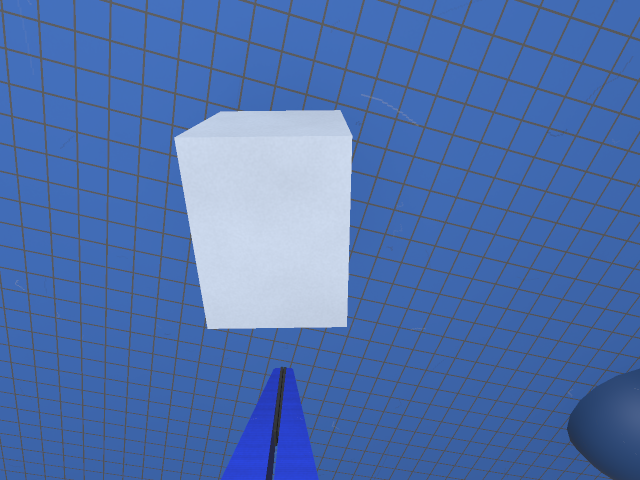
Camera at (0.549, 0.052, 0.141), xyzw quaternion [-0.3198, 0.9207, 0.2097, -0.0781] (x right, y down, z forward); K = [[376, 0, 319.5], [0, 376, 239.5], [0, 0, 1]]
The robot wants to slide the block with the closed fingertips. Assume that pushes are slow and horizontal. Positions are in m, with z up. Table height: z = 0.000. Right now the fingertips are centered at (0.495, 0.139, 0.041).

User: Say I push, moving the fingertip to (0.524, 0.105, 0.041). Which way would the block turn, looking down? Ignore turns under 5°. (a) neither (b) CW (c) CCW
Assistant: a

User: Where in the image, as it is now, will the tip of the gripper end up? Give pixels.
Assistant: (271, 264)
